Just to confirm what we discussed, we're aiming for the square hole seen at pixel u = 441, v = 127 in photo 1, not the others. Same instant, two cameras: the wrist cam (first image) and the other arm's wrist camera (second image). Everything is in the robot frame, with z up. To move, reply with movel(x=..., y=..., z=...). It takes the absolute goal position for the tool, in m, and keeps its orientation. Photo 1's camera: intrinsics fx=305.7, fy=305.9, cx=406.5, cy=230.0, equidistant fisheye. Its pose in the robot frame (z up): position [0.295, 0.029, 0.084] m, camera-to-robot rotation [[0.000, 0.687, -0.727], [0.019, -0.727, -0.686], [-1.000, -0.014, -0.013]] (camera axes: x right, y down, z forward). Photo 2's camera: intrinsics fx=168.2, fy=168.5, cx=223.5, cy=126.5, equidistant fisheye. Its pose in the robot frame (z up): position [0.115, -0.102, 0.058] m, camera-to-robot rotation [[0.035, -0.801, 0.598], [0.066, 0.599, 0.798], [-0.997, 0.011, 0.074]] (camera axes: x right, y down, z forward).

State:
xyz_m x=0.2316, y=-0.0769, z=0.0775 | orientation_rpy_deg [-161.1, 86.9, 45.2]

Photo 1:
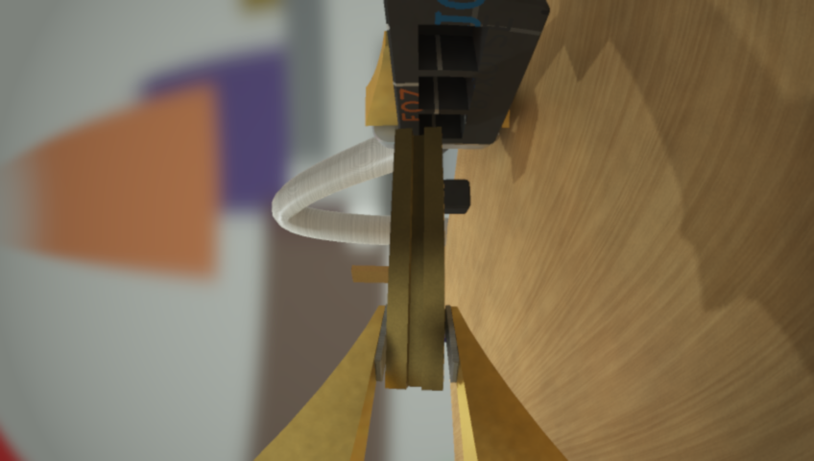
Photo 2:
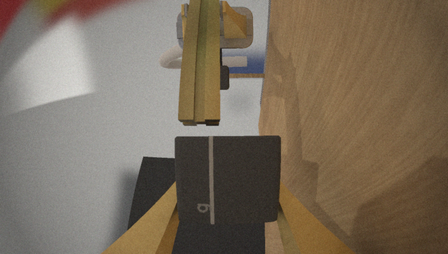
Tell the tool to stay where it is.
movel(x=0.2316, y=-0.0769, z=0.0775)
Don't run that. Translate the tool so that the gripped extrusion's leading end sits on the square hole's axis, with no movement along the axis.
movel(x=0.2326, y=-0.0755, z=0.0675)
